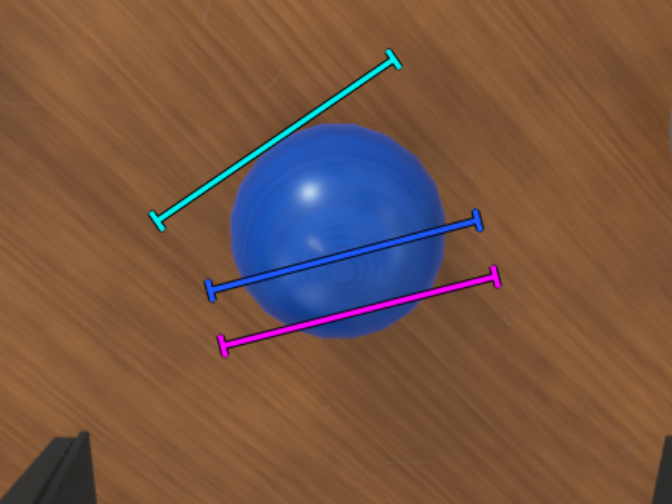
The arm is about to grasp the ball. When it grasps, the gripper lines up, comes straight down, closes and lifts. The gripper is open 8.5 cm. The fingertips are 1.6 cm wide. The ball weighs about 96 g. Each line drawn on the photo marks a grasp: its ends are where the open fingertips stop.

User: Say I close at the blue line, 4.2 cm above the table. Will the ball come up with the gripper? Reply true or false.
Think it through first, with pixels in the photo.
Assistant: Open fingertips: (210, 290) and (477, 220)
Way in: clear.
The fingers overlap it by 2.5 cm from their tips.
Width at the pads: 6.4 cm
Once gripped, the pads press on it about 10° from head-on.
Weight: about 96 g
Center of mass: (337, 231), 0.5 cm horizontally from the middle of where it's gripped
The pads can hold that.
Answer: true
